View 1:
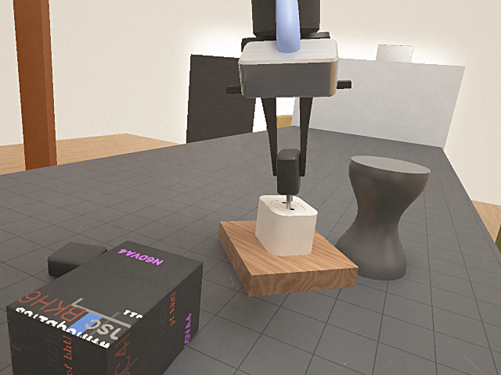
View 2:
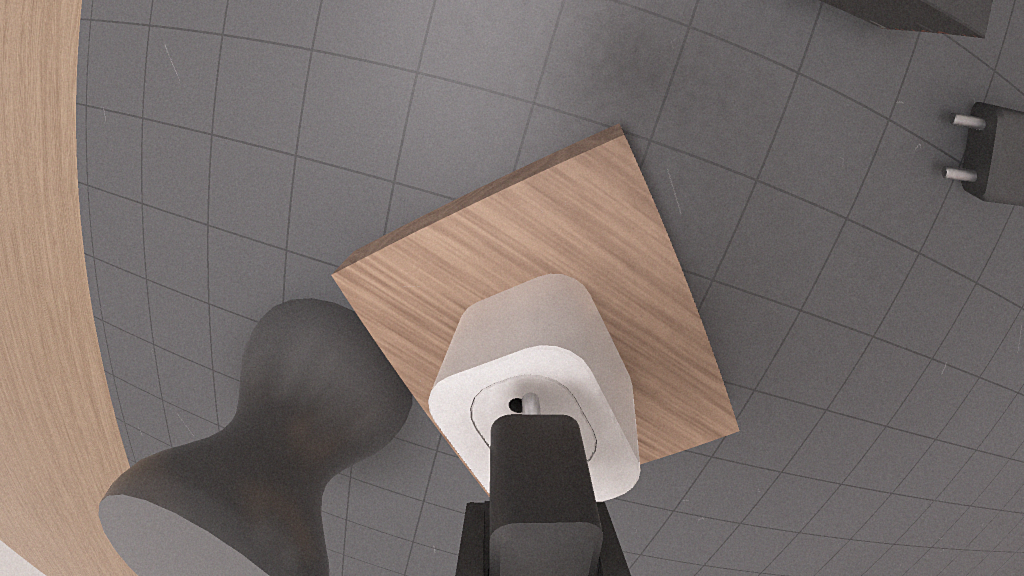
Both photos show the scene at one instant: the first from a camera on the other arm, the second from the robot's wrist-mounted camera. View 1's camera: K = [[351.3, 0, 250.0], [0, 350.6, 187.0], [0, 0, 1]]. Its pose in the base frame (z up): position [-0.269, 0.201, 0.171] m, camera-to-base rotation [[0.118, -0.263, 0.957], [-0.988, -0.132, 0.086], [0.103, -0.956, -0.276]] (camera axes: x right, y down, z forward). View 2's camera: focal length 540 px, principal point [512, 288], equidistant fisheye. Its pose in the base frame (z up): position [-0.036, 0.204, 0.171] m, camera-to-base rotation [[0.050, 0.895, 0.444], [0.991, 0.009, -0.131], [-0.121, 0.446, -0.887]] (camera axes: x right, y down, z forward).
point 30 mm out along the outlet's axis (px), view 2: [522, 516]
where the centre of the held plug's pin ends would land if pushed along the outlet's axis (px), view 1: [289, 207]
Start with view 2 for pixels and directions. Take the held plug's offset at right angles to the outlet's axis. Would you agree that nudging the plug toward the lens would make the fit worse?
Yes
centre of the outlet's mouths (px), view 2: [534, 430]
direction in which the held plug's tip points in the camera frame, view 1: [0.06, 0.94, 0.33]
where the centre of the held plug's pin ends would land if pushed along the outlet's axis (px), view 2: [529, 422]
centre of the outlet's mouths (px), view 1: [288, 205]
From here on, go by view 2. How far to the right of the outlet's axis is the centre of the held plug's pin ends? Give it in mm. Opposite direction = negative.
-1.6
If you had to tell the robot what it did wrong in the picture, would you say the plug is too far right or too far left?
I'd say it's too far left.
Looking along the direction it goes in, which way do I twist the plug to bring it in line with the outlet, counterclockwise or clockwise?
Twist it 29° counterclockwise.
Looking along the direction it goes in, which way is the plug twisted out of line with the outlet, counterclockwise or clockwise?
It's twisted 29° clockwise out of line.
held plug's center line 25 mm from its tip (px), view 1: [289, 180]
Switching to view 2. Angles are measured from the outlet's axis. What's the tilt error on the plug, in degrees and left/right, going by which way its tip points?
8° left
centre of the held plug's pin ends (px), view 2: [528, 428]
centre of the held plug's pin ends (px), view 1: [289, 204]
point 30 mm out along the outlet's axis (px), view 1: [292, 176]
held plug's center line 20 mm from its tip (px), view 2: [533, 479]
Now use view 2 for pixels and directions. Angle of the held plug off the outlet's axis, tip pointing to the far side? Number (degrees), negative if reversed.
6
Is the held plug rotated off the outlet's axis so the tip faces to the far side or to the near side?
far side
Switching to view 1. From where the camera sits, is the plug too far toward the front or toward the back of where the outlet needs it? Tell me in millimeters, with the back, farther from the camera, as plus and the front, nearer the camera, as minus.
-3.0 mm
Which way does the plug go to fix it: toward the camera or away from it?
Away from the camera, 3.0 mm.
